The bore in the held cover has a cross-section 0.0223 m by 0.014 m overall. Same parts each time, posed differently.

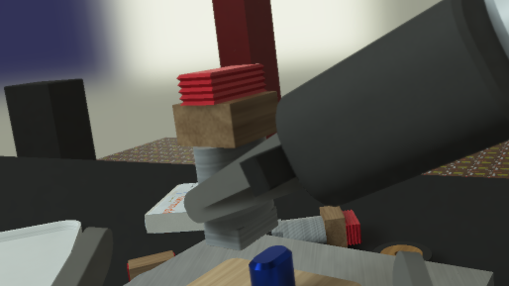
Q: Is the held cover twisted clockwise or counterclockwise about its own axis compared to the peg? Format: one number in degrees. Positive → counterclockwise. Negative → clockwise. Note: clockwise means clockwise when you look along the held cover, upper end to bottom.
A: 2
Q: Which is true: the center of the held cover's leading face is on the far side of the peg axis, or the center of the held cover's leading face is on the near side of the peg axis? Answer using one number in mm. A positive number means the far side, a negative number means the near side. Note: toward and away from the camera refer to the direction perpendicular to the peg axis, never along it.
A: -1
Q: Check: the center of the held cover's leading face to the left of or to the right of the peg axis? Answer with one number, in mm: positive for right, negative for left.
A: -10
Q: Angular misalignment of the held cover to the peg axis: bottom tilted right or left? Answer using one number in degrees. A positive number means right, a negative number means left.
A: 0
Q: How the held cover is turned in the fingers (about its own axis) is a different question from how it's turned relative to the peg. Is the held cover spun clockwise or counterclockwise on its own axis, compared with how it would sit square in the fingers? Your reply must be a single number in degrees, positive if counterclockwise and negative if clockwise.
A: 2
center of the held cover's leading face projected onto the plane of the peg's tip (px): (246, 258)
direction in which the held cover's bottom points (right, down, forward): [0.10, 0.98, 0.16]

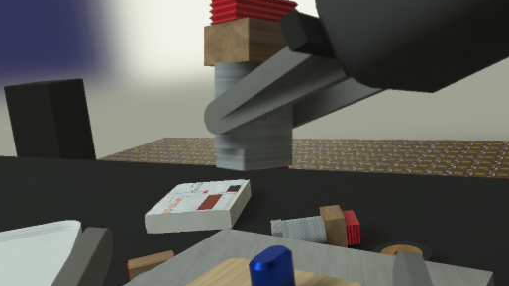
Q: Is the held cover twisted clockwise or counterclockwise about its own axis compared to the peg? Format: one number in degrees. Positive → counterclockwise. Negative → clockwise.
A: -12
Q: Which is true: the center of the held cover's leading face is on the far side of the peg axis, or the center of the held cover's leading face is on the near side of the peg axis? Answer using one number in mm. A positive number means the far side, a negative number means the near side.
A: 2
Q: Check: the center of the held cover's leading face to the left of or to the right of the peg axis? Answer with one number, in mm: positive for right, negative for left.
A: -2
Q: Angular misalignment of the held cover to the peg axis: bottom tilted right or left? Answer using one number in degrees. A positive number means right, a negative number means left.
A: -7
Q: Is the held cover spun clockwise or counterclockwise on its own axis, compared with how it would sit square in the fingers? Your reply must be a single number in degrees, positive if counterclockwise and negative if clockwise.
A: -12
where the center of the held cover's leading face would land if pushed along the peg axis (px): (265, 253)
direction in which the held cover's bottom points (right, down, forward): [0.00, 1.00, 0.01]

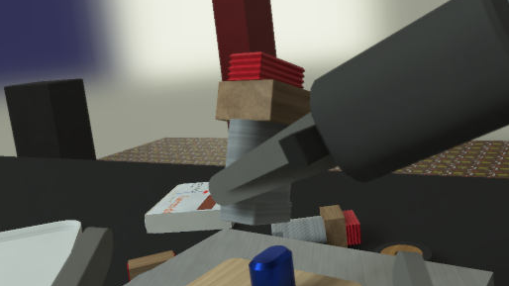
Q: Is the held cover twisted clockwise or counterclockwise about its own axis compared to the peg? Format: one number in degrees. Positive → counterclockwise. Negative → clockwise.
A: 0
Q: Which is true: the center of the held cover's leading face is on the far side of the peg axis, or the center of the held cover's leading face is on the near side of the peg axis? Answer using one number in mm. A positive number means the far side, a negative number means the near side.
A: 4
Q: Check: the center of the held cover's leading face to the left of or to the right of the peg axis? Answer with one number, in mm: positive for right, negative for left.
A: -4
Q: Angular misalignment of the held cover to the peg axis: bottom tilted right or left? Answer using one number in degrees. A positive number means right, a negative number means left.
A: -12
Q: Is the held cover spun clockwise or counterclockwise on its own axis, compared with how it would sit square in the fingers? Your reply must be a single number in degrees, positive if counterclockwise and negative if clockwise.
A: 0
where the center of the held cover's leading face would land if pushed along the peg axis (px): (259, 251)
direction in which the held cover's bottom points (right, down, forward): [-0.08, 0.99, -0.11]

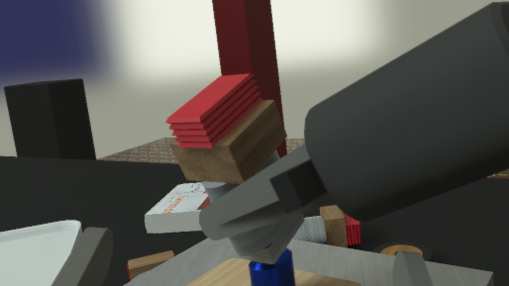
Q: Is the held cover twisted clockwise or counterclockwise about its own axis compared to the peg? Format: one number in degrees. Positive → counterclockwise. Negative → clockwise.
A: 0
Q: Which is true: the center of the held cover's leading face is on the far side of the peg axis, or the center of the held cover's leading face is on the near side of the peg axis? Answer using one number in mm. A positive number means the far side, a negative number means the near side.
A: 0
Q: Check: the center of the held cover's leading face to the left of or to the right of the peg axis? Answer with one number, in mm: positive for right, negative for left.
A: 2
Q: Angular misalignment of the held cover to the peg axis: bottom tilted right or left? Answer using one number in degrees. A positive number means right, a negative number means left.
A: 14
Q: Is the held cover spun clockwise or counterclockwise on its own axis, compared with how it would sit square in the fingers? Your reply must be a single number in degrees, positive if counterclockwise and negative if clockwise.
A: 0
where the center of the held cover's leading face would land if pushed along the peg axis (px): (274, 253)
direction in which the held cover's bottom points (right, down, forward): [0.30, 0.86, 0.42]

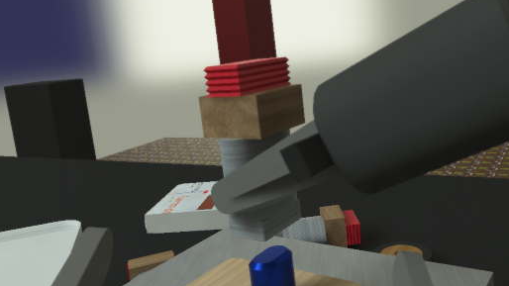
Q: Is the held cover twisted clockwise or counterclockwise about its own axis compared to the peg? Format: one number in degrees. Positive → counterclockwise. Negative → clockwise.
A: 0
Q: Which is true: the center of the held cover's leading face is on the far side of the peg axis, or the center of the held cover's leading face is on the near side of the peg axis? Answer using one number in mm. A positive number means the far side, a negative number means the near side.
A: 0
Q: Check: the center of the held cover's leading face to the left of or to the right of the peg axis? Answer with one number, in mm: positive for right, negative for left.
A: 0
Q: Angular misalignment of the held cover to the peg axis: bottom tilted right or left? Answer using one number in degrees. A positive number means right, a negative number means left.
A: 0
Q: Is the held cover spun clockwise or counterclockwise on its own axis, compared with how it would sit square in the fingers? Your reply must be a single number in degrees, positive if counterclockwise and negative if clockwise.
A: 0
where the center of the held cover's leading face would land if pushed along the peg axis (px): (270, 253)
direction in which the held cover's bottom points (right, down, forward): [0.10, 0.98, 0.15]

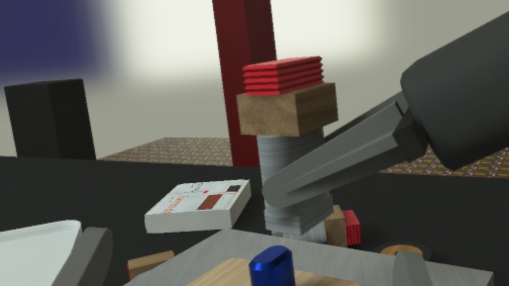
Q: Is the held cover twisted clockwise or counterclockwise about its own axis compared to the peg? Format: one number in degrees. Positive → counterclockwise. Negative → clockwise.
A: -1
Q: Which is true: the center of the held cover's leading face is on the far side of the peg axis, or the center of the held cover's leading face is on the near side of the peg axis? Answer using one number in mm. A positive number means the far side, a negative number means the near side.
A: 6
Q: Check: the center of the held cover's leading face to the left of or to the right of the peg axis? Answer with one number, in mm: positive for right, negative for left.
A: 14
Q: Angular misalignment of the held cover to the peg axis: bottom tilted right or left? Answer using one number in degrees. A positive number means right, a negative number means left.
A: 0
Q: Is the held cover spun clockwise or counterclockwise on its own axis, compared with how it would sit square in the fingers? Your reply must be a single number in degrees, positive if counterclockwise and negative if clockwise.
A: -16
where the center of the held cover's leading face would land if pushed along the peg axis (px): (303, 244)
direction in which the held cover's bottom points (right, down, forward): [0.10, 0.98, 0.16]
